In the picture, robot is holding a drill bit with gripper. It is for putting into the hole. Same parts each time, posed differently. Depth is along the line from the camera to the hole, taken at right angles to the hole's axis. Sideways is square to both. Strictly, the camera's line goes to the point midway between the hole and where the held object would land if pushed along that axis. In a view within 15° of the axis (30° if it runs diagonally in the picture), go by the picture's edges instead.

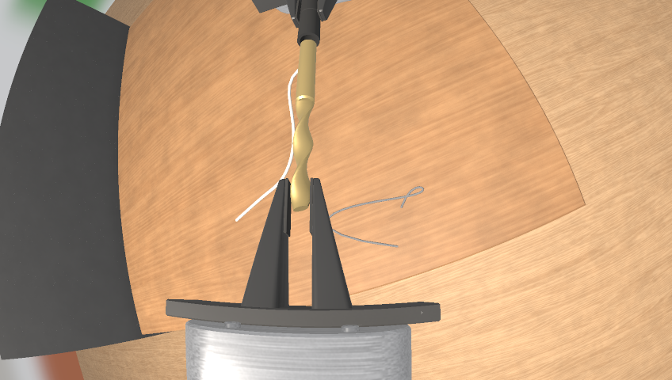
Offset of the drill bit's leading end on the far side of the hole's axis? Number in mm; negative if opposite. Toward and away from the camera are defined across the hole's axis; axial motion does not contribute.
0.0
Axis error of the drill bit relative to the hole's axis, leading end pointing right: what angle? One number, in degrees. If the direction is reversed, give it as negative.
0
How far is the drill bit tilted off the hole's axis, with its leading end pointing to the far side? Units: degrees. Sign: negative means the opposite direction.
0
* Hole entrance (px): (308, 41)
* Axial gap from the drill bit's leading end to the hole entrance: 3.0 mm

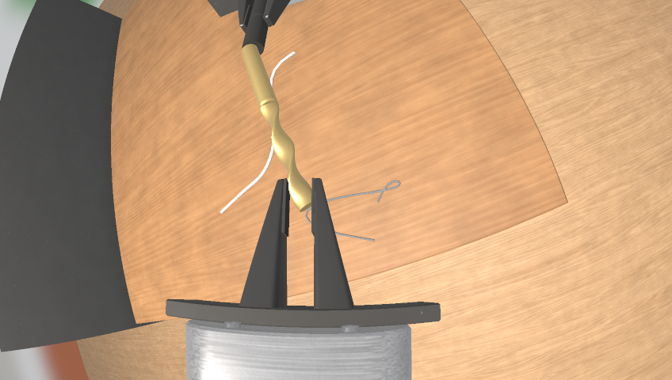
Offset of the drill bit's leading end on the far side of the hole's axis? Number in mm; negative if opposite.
-4.6
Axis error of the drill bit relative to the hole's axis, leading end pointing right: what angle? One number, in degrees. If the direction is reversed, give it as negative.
-20
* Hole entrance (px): (252, 48)
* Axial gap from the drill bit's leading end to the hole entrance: 5.3 mm

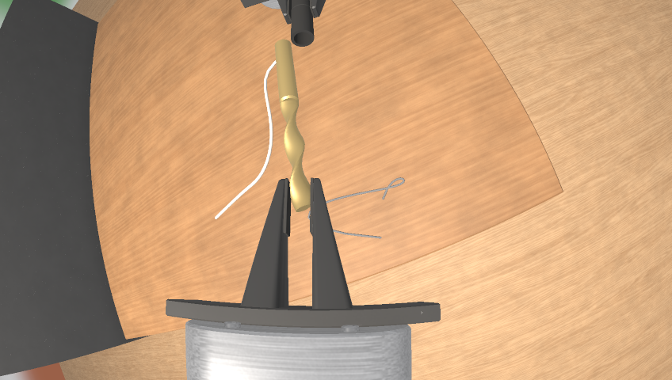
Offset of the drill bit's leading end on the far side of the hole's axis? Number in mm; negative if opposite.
2.7
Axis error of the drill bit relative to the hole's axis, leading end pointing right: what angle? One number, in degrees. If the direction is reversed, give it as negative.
-5
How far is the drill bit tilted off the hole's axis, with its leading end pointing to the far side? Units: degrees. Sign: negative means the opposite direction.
1
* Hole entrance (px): (302, 38)
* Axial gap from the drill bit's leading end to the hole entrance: 1.5 mm
